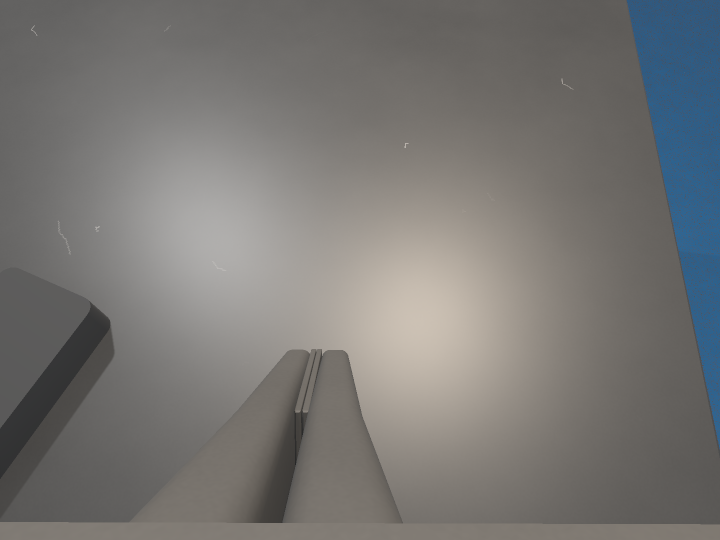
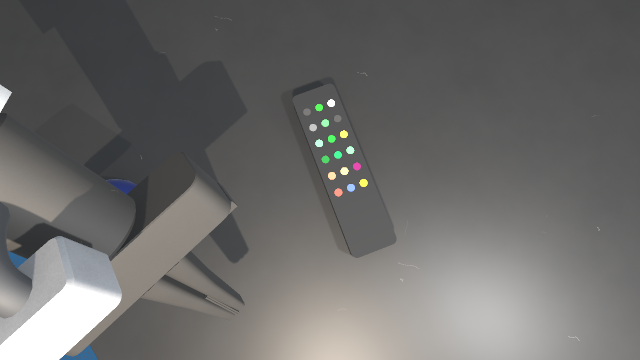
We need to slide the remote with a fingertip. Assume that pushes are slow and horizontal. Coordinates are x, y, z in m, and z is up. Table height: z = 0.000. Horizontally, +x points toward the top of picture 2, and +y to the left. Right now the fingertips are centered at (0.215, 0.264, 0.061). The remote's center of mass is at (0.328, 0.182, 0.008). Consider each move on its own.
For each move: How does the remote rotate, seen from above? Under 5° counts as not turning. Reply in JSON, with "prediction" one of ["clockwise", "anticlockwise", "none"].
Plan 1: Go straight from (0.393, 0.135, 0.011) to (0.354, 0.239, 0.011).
{"prediction": "anticlockwise"}
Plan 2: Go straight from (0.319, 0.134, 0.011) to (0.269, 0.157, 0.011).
{"prediction": "clockwise"}
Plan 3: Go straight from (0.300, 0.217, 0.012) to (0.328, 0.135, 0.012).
{"prediction": "anticlockwise"}
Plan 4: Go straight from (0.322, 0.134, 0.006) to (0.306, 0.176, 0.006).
{"prediction": "clockwise"}
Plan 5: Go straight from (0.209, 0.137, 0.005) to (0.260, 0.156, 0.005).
{"prediction": "none"}
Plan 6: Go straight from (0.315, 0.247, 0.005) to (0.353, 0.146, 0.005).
{"prediction": "clockwise"}
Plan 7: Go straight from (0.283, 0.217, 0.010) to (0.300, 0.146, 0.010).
{"prediction": "anticlockwise"}
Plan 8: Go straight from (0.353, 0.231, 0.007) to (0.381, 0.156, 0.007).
{"prediction": "clockwise"}
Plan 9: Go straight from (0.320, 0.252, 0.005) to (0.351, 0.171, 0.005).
{"prediction": "clockwise"}
